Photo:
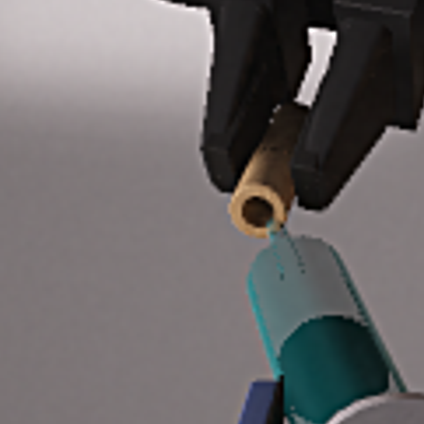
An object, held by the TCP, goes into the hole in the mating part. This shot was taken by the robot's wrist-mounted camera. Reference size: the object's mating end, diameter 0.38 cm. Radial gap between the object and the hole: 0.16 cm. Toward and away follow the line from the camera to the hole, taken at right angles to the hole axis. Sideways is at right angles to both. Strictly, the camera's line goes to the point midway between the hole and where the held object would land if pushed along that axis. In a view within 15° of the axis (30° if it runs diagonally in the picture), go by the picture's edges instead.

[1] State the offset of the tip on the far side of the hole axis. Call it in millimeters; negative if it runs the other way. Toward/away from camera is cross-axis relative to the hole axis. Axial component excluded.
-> -11.6
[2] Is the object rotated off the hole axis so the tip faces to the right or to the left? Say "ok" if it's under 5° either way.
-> Left
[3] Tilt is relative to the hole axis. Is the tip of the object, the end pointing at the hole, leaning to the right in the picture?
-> No
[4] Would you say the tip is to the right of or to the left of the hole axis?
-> Right
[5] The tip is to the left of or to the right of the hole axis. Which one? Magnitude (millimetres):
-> 4.1 mm right
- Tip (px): (275, 226)
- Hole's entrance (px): (258, 212)
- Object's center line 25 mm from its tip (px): (301, 292)
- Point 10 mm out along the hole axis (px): (248, 234)
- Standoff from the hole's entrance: 24.9 mm
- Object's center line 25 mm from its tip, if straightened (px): (249, 295)
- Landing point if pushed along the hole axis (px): (296, 171)
